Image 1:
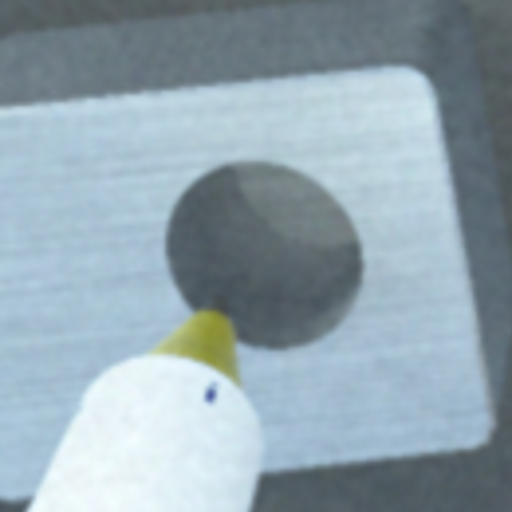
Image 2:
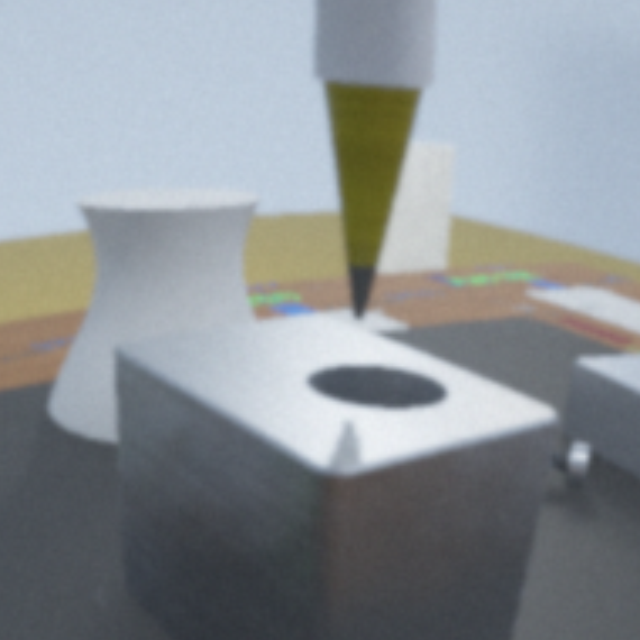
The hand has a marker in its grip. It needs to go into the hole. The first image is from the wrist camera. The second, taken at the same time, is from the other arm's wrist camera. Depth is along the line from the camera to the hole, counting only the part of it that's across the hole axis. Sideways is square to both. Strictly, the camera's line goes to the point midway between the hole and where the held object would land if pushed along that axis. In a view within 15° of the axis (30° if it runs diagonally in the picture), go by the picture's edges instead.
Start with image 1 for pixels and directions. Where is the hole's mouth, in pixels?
(265, 257)
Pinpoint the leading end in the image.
(220, 302)
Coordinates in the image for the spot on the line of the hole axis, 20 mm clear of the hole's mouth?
(231, 316)
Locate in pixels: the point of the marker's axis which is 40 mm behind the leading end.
(163, 460)
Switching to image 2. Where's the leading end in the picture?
(358, 319)
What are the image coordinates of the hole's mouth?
(377, 385)
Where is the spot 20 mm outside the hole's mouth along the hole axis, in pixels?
(387, 255)
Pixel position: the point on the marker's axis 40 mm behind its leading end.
(374, 49)
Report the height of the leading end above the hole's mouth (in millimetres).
9.6 mm
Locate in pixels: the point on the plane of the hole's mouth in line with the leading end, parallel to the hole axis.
(354, 379)
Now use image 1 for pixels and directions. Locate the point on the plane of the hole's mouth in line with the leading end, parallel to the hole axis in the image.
(237, 275)
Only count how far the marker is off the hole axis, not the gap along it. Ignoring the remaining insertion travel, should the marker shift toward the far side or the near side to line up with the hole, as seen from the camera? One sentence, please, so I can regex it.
It should shift toward the near side.
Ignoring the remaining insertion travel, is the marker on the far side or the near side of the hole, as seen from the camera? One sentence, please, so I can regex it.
It is on the far side.
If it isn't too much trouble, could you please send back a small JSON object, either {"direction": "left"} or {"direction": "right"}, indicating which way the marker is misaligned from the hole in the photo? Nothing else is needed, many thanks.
{"direction": "left"}
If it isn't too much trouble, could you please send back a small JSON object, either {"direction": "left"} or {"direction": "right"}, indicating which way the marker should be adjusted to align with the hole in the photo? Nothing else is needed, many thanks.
{"direction": "right"}
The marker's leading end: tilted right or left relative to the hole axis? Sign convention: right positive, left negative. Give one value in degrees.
-4
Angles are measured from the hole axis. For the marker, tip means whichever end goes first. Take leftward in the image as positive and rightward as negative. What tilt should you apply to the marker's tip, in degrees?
-4°
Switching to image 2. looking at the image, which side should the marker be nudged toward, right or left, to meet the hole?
right
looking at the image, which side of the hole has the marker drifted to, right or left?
left
